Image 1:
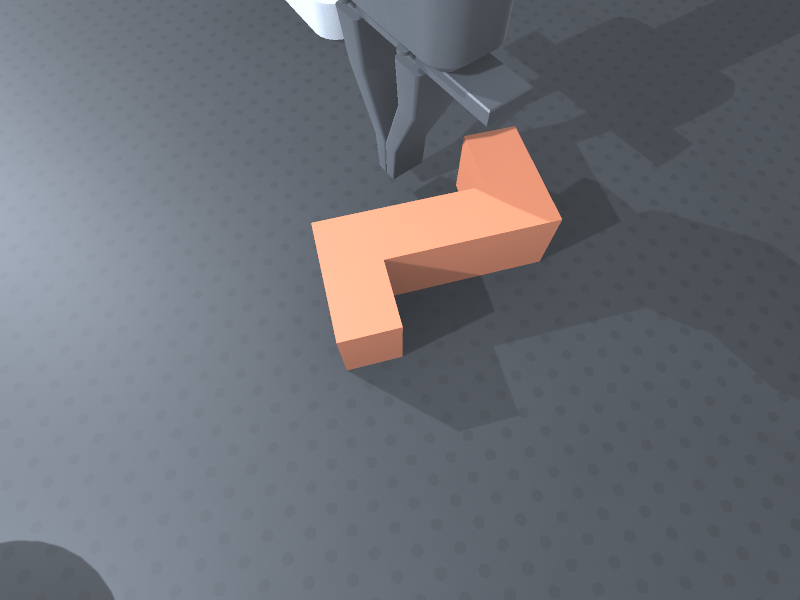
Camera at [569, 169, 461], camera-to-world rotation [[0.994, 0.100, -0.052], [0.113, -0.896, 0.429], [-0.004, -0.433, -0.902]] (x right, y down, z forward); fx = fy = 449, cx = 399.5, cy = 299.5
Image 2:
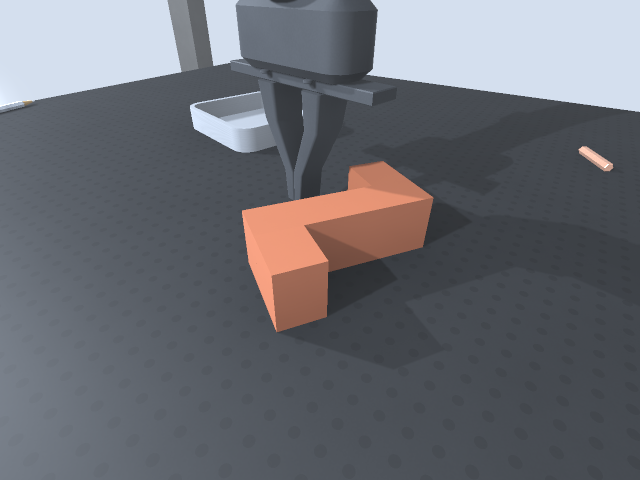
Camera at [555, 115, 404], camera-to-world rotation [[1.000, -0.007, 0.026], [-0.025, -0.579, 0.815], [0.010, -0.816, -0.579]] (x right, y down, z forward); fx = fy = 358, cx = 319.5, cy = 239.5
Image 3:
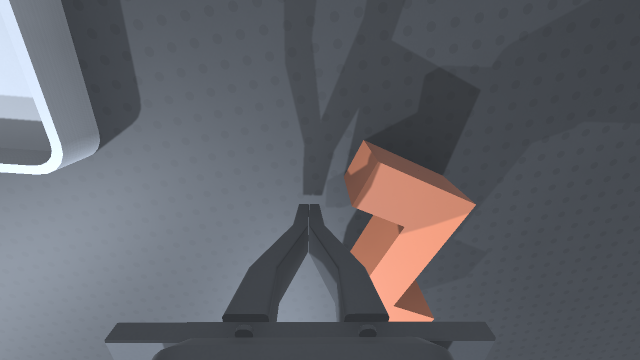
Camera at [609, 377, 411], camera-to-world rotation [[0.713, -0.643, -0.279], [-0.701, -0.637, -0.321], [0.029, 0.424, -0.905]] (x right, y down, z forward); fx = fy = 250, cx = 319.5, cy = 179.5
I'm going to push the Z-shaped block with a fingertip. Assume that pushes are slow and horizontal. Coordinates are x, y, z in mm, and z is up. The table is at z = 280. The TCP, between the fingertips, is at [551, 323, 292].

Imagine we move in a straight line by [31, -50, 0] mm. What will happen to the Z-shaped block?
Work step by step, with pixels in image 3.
The push goes from [308, 217] to [405, 235].
In image 3, it goes mostly right.
The center of mass is at [389, 249]. Projected to the push's height, it's at [387, 244].
The push's line passes above the center of mass.
Pushing right, above the center of mass, turns it clockwise.
Answer: It slides, and turns clockwise by about 15° (seen from above).
